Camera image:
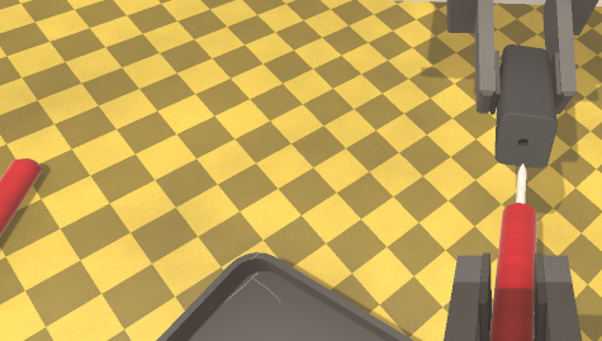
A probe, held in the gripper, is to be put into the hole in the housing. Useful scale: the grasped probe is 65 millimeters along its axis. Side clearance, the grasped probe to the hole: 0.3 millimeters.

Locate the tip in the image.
[522, 163]
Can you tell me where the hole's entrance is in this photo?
[523, 143]
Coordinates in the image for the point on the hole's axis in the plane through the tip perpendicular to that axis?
[523, 159]
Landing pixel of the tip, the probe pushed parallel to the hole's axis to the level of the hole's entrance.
[522, 148]
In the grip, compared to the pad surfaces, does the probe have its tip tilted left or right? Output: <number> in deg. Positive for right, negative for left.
3
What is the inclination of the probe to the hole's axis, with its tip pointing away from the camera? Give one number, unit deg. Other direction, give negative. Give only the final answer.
0
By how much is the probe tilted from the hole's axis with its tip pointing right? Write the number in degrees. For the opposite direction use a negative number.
3
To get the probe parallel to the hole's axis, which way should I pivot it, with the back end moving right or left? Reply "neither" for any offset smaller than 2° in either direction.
Right
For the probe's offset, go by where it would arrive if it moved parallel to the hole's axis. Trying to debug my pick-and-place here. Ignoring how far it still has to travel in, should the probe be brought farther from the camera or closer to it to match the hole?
Closer
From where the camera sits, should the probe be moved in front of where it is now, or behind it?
in front
